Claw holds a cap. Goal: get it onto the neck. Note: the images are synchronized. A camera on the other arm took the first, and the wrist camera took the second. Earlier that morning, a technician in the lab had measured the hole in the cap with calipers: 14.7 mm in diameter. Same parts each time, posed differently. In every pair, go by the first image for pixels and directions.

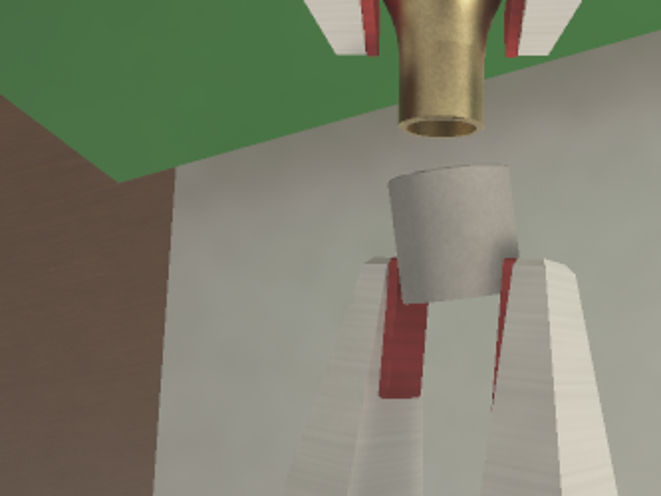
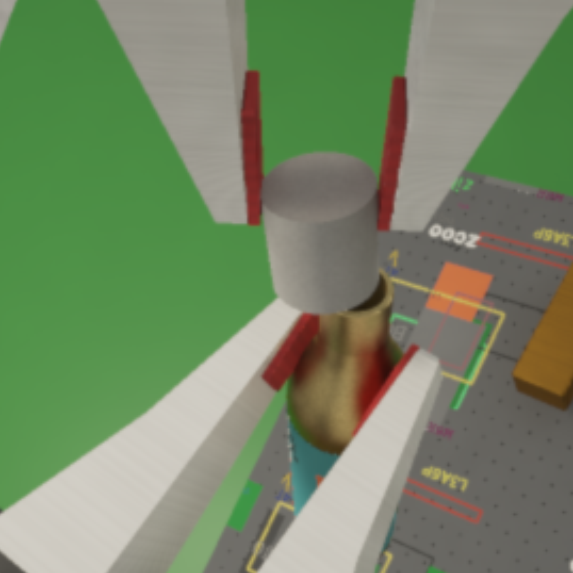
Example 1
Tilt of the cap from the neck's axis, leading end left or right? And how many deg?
Left, 7°

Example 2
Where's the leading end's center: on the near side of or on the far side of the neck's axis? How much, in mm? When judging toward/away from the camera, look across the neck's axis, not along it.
Near side, 8.3 mm
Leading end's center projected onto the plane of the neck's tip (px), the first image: (448, 115)
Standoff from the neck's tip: 9.1 mm

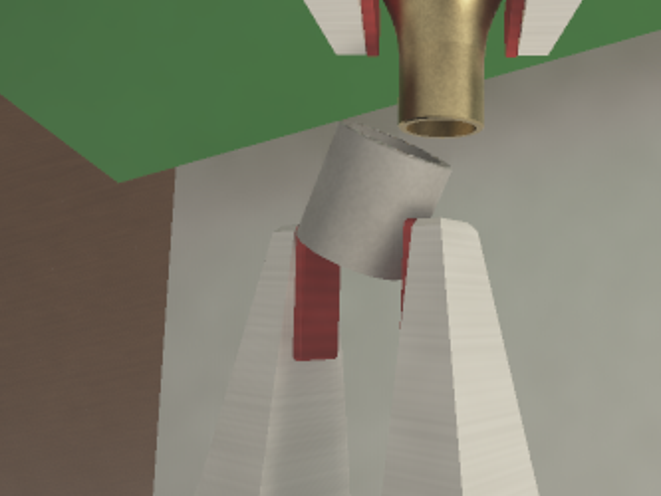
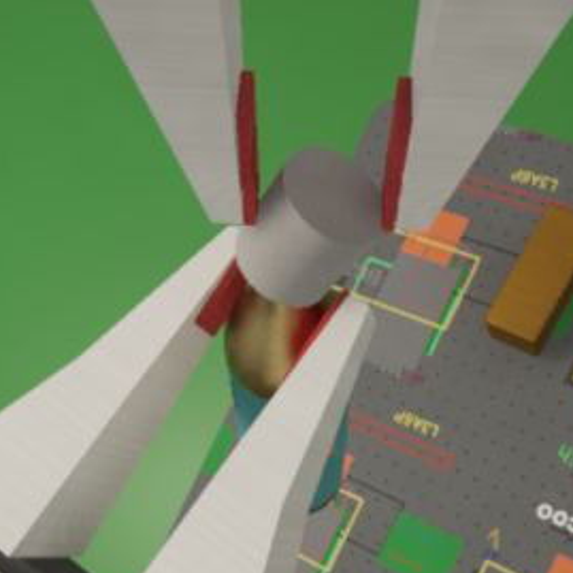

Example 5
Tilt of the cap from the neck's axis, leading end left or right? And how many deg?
Right, 23°

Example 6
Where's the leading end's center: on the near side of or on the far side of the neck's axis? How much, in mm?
Near side, 8.3 mm
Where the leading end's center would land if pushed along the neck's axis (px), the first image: (397, 114)
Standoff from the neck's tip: 4.4 mm
